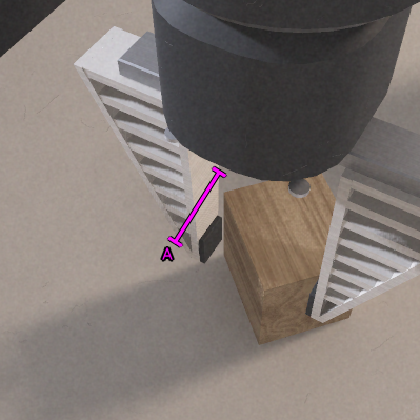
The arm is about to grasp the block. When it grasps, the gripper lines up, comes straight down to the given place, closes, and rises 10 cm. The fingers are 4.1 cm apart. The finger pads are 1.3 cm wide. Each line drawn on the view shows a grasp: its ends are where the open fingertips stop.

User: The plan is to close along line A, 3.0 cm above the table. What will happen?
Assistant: The fingers miss it, and close on air.
